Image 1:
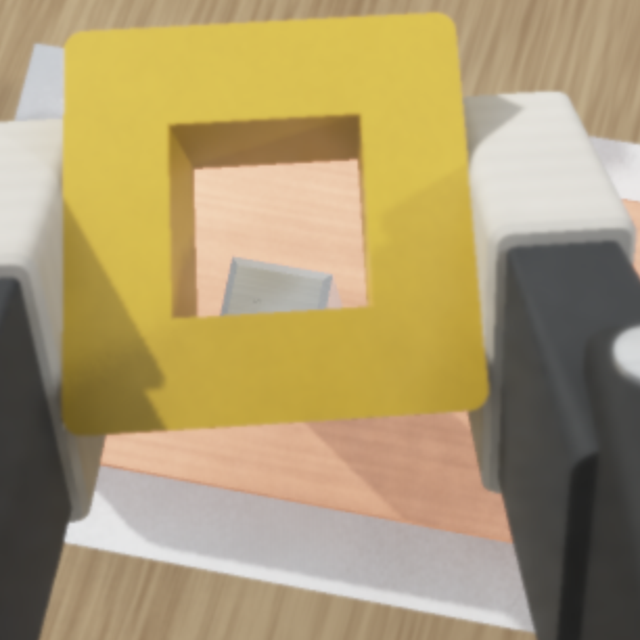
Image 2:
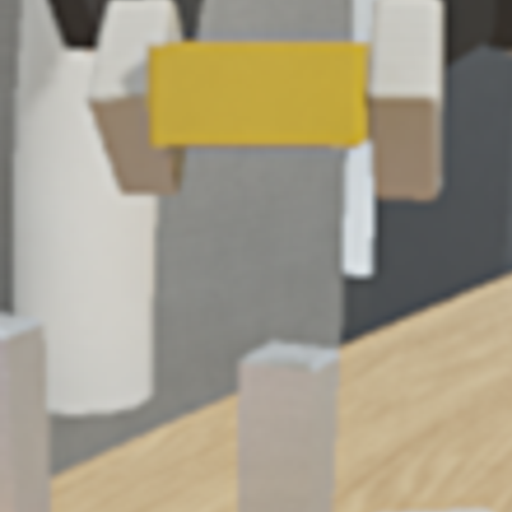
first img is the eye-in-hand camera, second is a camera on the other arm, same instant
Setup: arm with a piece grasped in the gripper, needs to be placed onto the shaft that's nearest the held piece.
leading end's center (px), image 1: [279, 245]
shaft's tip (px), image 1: [271, 315]
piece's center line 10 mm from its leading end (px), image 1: [272, 224]
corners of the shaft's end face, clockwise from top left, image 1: [237, 264], [322, 279], [306, 367], [219, 351]
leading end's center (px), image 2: [268, 139]
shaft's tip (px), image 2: [290, 352]
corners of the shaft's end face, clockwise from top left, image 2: [247, 355], [272, 342], [332, 349], [310, 363]
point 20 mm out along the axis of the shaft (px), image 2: [294, 223]
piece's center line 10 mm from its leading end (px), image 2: [268, 71]
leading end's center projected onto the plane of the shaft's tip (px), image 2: [263, 355]
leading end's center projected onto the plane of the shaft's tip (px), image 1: [304, 290]
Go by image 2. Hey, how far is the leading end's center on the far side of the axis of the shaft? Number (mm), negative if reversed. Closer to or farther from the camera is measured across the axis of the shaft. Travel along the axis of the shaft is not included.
-2.1
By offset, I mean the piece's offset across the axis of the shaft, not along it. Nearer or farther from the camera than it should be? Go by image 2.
nearer
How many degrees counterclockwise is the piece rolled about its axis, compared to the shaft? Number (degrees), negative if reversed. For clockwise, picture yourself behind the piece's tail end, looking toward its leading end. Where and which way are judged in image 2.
+14
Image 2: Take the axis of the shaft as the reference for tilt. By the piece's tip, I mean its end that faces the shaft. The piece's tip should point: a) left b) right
a
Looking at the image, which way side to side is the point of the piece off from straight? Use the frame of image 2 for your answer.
Right
